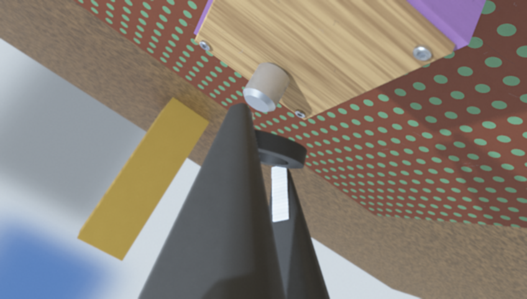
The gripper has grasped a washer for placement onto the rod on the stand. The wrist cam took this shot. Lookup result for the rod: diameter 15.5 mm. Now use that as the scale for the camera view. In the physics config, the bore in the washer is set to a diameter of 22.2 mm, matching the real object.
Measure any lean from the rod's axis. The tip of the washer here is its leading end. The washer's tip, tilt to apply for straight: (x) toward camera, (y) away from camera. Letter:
y
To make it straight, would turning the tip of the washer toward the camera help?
No
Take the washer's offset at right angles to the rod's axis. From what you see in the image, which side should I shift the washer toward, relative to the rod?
The left
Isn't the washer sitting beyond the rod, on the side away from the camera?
No
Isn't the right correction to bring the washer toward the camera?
No
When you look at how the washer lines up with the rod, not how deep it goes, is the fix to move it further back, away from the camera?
Yes
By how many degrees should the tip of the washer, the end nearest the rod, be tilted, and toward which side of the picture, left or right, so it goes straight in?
15° to the right
